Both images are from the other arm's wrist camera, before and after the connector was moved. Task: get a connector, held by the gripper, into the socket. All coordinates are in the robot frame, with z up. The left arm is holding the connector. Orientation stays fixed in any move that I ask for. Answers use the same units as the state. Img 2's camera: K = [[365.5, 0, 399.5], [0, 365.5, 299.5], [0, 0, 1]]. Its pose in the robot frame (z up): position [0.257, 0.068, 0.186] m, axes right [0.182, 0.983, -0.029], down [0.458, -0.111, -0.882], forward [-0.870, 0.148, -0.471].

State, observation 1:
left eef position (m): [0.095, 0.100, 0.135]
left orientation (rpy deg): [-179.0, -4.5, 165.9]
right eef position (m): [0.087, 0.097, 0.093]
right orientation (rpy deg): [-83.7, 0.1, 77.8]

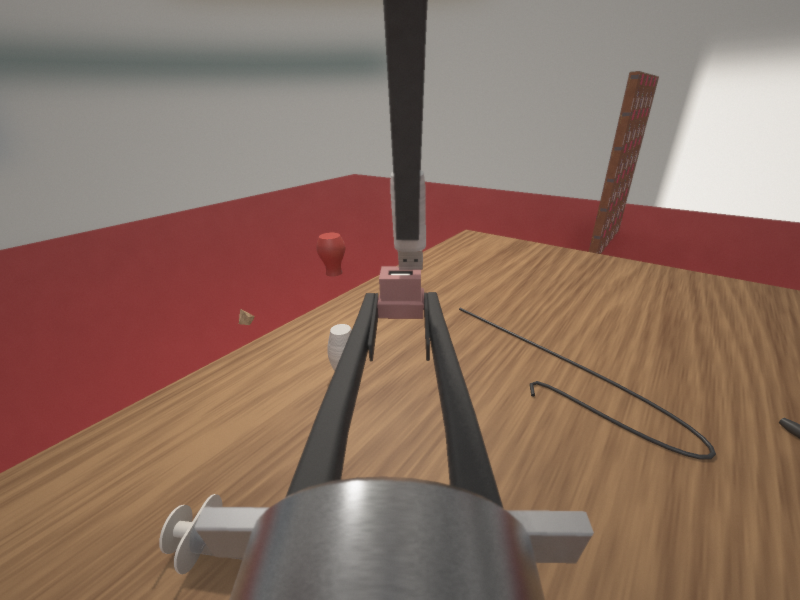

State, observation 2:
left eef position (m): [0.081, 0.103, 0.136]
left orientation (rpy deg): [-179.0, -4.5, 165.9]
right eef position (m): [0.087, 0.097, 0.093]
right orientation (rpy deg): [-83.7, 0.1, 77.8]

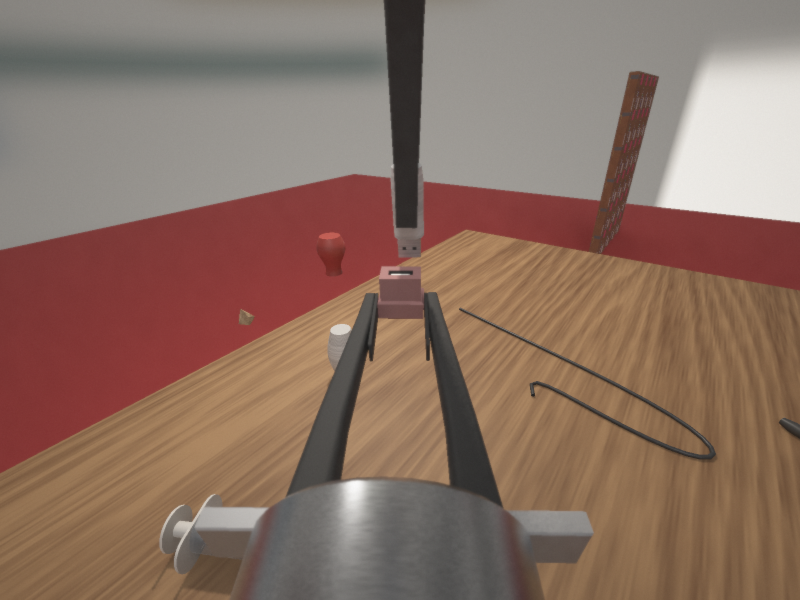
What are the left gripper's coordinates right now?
[0.081, 0.103, 0.136]
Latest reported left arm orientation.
[-179.0, -4.5, 165.9]
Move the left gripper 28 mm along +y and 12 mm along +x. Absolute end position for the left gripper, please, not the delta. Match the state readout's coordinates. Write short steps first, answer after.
Now at [0.081, 0.103, 0.136]
Move by [0.012, 0.028, 0.000]
x: 0.081 + 0.012 = 0.093
y: 0.103 + 0.028 = 0.131
z: 0.136 + 0.000 = 0.136
Final answer: [0.093, 0.131, 0.136]
